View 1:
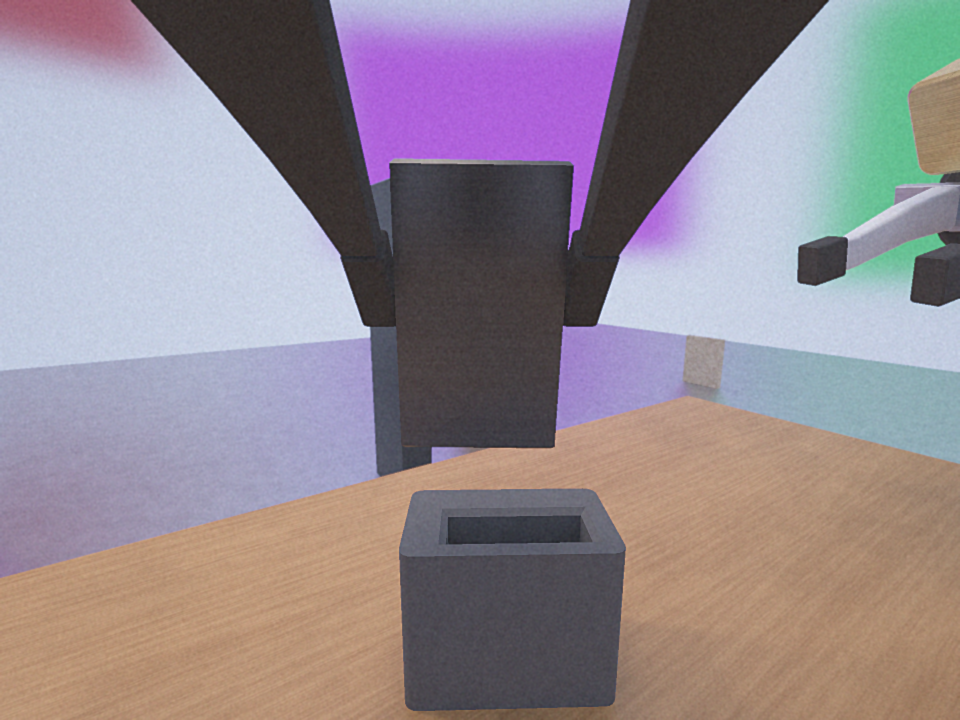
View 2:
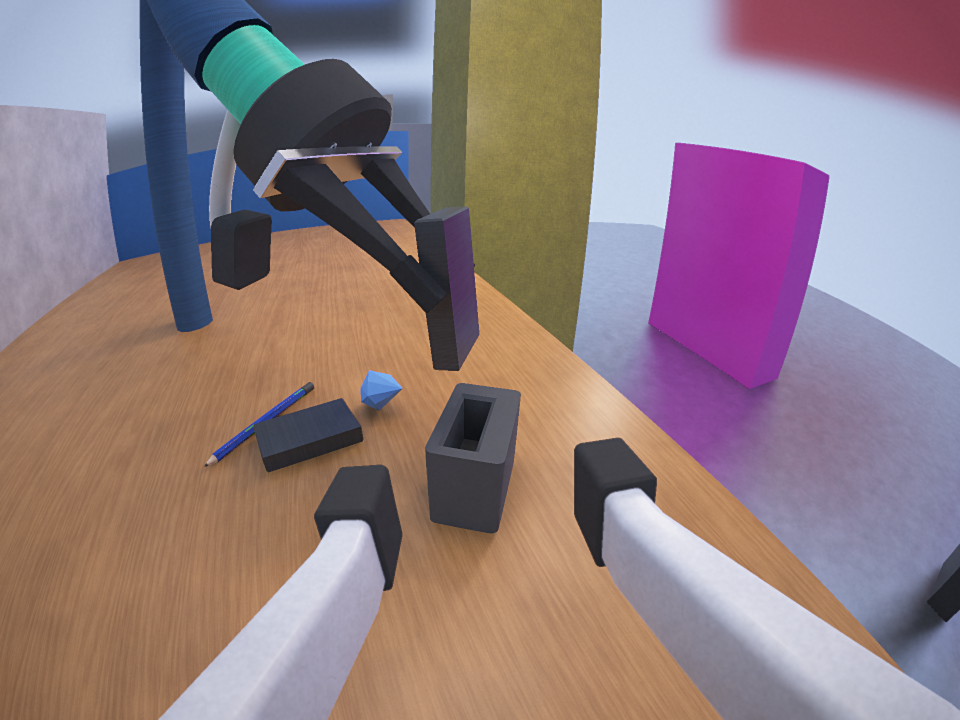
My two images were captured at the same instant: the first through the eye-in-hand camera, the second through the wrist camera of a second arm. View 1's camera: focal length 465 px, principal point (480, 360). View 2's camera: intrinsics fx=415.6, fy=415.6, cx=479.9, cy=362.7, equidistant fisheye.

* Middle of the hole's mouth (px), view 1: (517, 524)
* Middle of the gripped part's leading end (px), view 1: (478, 438)
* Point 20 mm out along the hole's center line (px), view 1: (518, 464)
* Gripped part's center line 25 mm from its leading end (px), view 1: (479, 352)
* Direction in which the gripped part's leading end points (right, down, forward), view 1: [-0.01, 0.95, 0.31]
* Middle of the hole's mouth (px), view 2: (469, 419)
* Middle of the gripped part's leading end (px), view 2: (458, 352)
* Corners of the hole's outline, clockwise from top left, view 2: (464, 395), (492, 399), (475, 448), (442, 443)
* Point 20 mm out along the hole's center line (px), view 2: (470, 387)
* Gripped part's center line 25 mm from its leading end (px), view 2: (453, 306)
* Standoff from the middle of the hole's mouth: 32.3 mm
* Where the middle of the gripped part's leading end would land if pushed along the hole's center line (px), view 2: (458, 404)
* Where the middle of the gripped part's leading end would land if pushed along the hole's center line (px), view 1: (478, 542)

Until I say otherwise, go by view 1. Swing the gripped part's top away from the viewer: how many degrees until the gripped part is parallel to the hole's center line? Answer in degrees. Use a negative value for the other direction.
6

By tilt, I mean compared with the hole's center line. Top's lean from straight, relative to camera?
6° toward the camera.

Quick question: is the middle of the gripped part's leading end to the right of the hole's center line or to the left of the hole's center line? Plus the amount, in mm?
11.8 mm left

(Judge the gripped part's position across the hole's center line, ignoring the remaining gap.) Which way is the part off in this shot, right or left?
It's off to the left.

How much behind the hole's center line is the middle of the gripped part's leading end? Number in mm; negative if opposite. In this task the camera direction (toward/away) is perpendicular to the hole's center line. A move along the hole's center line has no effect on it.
-10.2

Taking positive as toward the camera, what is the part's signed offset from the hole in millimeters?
+10.2 mm

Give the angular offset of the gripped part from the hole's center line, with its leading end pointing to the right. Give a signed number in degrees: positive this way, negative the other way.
-1

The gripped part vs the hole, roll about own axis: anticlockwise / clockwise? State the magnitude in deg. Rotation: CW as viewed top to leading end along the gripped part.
1° clockwise

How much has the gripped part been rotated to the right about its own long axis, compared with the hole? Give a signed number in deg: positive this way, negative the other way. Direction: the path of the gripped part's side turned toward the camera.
-1

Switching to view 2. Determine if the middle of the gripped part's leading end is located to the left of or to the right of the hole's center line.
Left

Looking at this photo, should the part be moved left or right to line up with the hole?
It should be moved right.
